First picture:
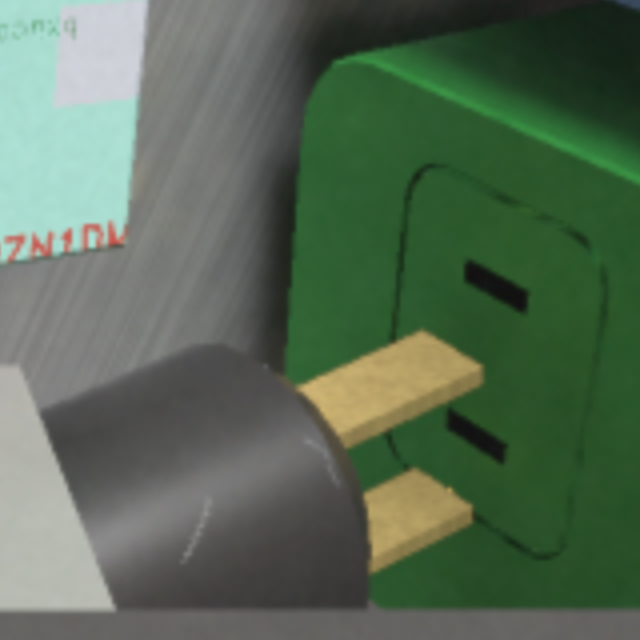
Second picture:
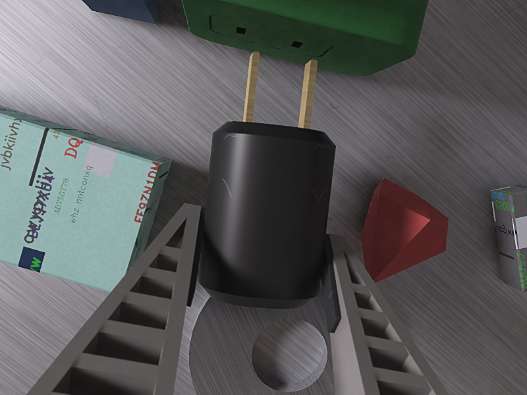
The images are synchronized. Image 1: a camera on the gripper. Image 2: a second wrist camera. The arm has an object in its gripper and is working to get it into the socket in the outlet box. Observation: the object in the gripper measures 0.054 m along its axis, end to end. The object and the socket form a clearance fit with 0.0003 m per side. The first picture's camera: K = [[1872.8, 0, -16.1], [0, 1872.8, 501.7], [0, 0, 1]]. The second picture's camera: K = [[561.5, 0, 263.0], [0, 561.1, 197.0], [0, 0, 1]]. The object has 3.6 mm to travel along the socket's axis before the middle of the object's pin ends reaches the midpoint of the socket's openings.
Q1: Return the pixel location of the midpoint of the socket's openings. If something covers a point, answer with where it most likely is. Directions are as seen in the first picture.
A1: (485, 362)
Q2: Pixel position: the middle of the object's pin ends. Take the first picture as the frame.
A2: (451, 426)
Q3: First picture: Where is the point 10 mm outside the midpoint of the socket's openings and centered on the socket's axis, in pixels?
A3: (379, 395)
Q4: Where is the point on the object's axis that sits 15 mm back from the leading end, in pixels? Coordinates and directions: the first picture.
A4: (292, 502)
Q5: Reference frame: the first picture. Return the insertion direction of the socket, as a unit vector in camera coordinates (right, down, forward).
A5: [0.88, -0.27, 0.39]
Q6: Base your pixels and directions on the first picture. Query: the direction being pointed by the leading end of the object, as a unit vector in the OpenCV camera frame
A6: [0.85, -0.38, 0.36]
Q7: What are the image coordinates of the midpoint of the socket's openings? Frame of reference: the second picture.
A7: (269, 37)
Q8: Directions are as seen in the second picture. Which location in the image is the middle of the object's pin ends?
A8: (283, 57)
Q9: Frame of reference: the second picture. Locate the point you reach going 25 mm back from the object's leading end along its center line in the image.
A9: (271, 170)
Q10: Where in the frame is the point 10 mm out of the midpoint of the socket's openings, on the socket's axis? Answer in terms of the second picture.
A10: (259, 82)
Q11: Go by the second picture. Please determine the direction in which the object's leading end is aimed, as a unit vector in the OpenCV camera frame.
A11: [0.11, -0.99, -0.06]
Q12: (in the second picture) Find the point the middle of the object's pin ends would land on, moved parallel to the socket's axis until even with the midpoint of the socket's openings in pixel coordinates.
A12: (286, 41)
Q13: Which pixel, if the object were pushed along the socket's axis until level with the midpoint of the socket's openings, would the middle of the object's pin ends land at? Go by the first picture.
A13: (488, 414)
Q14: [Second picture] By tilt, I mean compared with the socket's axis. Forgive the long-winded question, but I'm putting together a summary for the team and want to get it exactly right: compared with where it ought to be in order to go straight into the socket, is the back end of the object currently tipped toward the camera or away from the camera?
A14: Toward
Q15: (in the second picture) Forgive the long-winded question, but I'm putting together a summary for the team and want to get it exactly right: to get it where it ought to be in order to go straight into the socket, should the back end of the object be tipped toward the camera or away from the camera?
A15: Away
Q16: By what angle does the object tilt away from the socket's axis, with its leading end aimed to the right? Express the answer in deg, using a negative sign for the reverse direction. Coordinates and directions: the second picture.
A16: -7
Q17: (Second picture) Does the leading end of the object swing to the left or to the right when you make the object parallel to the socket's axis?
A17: Right
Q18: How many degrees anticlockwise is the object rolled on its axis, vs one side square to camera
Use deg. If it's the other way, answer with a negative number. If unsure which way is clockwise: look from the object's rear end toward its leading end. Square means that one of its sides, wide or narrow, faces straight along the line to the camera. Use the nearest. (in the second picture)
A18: -8
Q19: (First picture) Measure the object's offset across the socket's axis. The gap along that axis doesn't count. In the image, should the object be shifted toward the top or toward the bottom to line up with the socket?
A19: Toward the top
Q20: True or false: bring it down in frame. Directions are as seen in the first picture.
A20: False
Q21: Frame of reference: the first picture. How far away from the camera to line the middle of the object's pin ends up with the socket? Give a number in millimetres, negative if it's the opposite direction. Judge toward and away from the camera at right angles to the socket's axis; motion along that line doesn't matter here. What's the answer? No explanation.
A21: -1.6
